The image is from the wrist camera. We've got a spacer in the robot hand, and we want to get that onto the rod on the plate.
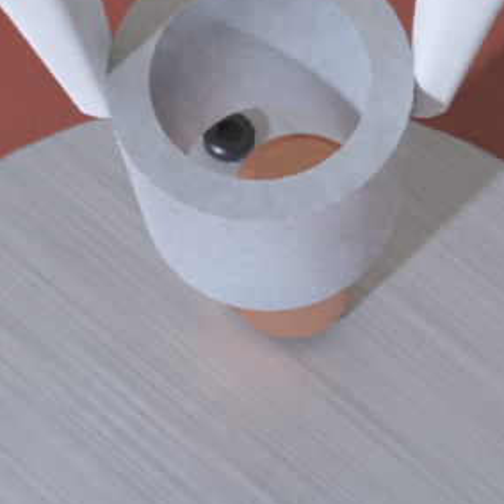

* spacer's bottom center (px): (270, 189)
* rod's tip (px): (307, 184)
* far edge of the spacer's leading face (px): (289, 74)
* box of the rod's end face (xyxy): [253, 139, 360, 231]
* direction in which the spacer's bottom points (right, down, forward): [0.00, 0.25, 0.97]
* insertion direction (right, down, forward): [-0.12, 0.37, 0.92]
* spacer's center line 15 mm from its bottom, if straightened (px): (285, 88)
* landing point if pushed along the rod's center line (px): (255, 295)

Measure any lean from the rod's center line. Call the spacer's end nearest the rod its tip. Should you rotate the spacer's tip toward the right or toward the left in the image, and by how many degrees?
Toward the left, 6°

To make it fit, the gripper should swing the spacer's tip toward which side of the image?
Left

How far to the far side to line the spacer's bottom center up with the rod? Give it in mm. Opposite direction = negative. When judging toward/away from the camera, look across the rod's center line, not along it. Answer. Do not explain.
14.3

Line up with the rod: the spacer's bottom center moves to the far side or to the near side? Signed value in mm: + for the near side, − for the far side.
-14.3

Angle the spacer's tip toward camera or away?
toward

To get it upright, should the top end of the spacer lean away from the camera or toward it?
away
